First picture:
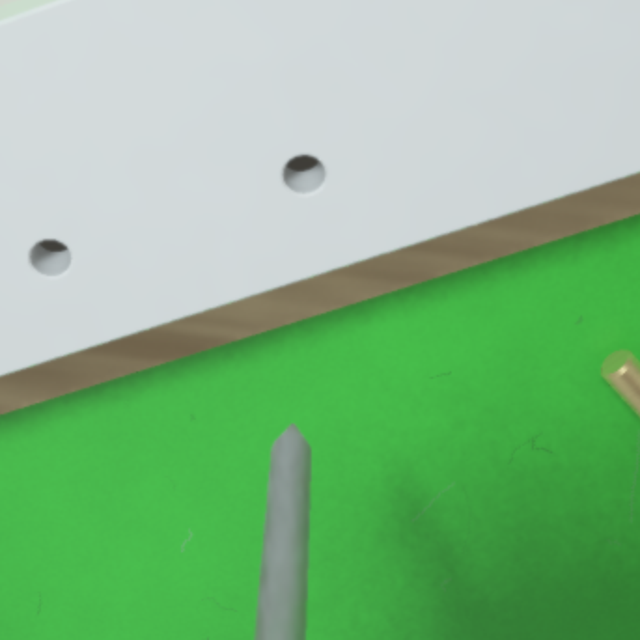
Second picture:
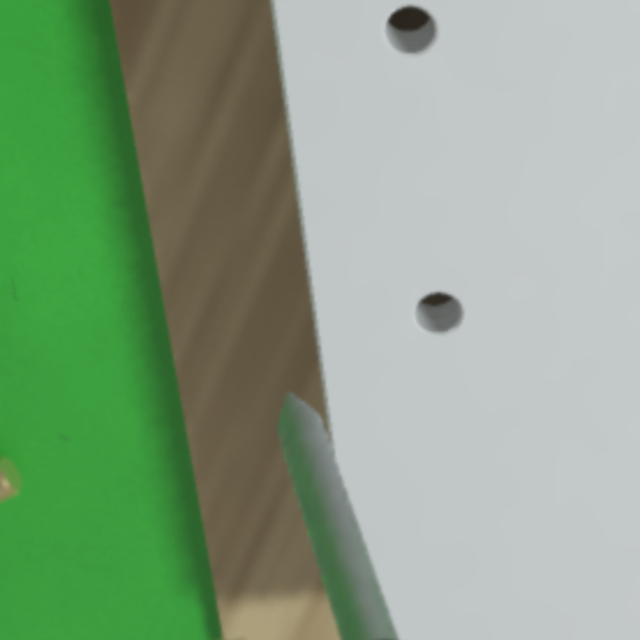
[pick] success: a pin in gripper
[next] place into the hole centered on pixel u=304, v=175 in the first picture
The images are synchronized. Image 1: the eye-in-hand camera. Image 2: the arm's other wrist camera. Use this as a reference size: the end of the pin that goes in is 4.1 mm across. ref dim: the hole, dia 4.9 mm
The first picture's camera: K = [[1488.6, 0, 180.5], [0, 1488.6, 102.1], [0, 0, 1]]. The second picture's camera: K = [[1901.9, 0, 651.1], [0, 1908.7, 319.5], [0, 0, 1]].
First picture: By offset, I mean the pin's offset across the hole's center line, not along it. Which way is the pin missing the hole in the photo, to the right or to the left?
It's missing it to the left.
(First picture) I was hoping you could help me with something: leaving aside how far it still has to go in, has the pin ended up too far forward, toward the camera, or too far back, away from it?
back
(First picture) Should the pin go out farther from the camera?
No
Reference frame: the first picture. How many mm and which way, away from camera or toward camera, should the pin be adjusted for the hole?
15.8 mm toward the camera.
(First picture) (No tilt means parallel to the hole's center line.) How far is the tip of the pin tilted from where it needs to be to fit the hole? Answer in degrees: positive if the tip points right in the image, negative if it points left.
+4°
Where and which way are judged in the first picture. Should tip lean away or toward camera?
toward
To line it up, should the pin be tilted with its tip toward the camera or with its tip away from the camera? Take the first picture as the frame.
Tilt it 9° with its tip toward the camera.
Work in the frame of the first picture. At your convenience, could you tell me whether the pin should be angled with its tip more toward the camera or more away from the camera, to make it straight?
Toward
